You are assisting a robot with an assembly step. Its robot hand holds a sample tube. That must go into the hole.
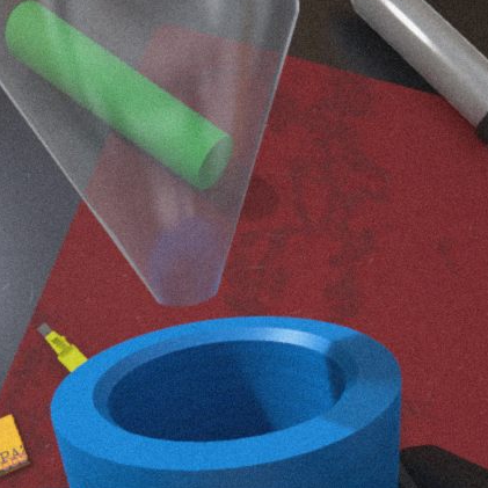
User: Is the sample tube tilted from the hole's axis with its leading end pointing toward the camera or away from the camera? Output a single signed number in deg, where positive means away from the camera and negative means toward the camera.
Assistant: +7

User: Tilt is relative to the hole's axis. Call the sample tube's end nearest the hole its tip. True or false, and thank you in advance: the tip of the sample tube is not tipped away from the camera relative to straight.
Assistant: False

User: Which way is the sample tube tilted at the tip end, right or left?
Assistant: Right

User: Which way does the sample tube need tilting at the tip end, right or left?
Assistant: Left
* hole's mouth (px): (224, 372)
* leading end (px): (186, 293)
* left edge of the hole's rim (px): (105, 387)
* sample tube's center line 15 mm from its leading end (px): (161, 145)
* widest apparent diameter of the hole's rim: 241 px
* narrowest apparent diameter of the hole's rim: 100 px
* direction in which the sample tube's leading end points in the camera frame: [0.11, 0.84, 0.53]
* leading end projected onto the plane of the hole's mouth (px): (197, 375)
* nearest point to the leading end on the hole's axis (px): (215, 290)
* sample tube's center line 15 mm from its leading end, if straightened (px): (166, 143)
